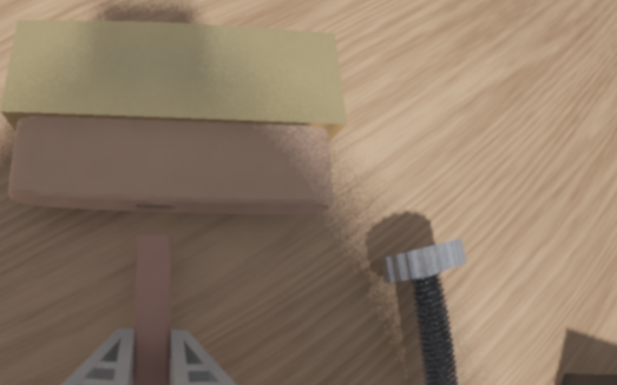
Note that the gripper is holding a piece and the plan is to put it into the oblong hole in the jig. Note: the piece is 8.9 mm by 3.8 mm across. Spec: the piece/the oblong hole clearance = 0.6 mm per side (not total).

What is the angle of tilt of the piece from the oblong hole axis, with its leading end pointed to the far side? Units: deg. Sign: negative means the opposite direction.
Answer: 0

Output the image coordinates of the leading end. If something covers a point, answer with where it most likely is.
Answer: [154, 236]

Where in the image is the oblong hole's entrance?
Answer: [155, 206]

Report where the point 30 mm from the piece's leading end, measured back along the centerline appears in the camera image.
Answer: [151, 355]

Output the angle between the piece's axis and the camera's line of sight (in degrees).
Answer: 82°

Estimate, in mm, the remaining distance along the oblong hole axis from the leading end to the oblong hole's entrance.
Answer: 7.6 mm

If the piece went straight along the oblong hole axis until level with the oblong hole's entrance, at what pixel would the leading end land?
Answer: [155, 206]
